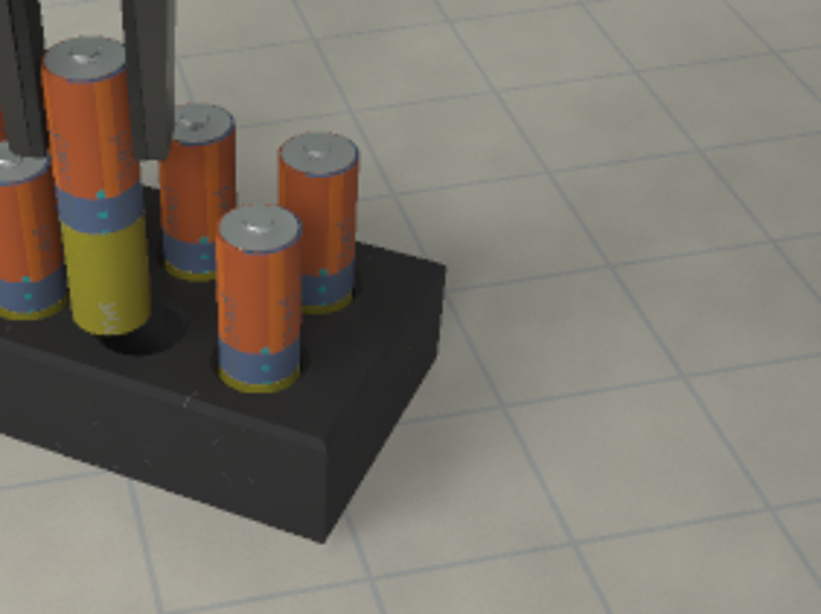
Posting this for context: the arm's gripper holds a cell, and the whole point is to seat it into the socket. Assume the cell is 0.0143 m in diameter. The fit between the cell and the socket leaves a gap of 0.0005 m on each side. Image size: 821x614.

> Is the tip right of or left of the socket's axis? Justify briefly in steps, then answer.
Tip at [112, 311], socket at [141, 324]
Gap along the axis ≈ 5.3 mm
Pushed straight in, it lands at [114, 334]
Its miss has a component of 27.4 px left
Scale that way ≈ 5.47 px/mm
Offset = 27.4 / 5.47 = 5.0 mm
Final answer: left
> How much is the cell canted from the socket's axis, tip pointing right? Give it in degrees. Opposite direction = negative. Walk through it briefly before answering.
Tip at [112, 311]
50 mm back along its center line: [85, 57]
If it were straight, that would be at [86, 57]
The difference has a component of 1.1 px left
At about 6.45 px/mm, that's 1.1 / 6.45 = 0.2 mm
Its top leans asin(0.2 / 50) = 0° that way
Final answer: 0
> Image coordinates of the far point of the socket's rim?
[138, 298]
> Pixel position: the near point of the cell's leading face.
[114, 336]
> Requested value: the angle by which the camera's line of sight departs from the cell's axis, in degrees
52 degrees
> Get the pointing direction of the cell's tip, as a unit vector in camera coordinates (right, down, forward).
[0.04, 0.69, 0.72]
